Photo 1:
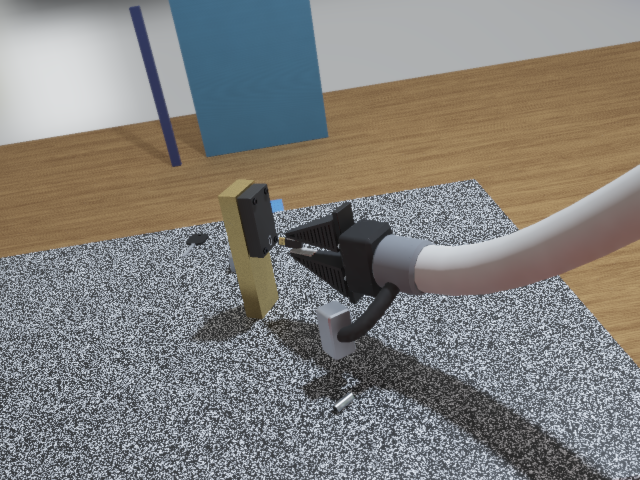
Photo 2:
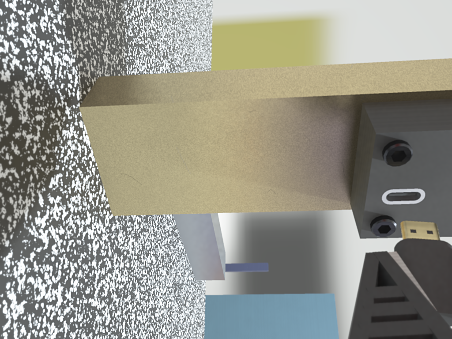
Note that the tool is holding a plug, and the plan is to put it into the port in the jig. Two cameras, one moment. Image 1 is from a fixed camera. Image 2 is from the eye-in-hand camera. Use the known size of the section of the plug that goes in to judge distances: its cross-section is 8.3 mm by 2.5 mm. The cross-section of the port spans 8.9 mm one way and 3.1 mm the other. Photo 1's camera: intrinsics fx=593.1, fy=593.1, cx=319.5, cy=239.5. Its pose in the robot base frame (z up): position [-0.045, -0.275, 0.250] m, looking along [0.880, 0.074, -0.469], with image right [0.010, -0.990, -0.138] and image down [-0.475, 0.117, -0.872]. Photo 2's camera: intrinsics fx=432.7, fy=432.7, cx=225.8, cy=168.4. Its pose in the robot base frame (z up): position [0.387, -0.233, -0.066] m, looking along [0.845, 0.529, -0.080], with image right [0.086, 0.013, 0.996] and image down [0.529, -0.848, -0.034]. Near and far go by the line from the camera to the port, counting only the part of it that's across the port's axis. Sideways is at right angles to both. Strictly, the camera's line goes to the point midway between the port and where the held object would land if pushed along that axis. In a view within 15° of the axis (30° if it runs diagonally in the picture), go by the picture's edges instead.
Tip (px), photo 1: (279, 240)
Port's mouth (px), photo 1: (270, 240)
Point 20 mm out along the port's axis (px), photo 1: (287, 241)
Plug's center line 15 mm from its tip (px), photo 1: (293, 242)
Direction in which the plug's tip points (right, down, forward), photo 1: [-0.97, -0.12, 0.23]
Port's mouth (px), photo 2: (403, 196)
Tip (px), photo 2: (418, 224)
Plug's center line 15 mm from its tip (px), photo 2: (428, 277)
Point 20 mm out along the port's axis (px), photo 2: (428, 254)
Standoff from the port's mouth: 10.4 mm
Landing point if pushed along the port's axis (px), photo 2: (405, 196)
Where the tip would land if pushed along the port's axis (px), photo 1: (270, 240)
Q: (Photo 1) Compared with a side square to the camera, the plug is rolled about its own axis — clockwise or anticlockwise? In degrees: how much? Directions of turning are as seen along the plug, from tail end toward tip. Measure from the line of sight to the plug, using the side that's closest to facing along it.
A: Unclear from this view: probably between 14 degrees clockwise and 43 degrees anticlockwise. I'd look again from closer, or from another side.
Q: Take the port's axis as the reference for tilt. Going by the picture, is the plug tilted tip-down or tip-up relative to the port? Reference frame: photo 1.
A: tip-up
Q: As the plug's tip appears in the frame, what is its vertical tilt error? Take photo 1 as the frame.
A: Tip tilted up
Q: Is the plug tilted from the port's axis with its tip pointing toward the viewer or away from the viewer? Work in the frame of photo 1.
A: Toward
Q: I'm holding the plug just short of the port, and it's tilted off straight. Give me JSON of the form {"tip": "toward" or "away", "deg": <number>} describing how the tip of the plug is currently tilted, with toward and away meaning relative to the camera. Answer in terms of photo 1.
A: {"tip": "toward", "deg": 10}
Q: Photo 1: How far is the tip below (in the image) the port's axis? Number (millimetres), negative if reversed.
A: -0.5
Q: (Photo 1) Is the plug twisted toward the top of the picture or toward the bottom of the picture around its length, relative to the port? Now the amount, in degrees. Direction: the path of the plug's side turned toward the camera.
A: 0 degrees
